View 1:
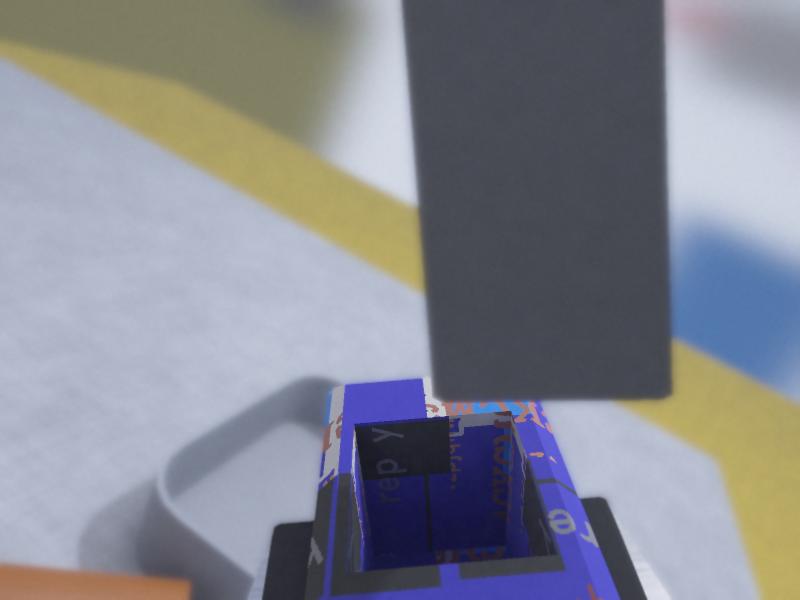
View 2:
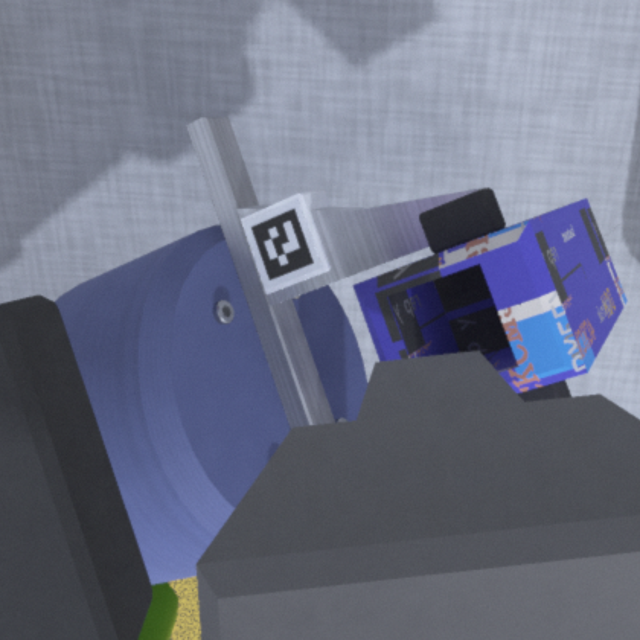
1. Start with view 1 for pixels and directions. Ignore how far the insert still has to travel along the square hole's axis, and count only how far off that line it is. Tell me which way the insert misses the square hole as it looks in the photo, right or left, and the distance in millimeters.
Right, 9 millimeters

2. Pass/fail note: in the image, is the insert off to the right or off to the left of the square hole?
Off to the right

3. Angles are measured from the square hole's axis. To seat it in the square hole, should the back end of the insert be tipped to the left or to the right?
right

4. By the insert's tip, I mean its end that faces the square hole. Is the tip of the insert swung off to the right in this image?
Yes.

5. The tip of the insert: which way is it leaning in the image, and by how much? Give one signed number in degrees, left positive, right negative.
-4°

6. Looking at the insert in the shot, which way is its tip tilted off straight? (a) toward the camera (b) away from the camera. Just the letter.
a
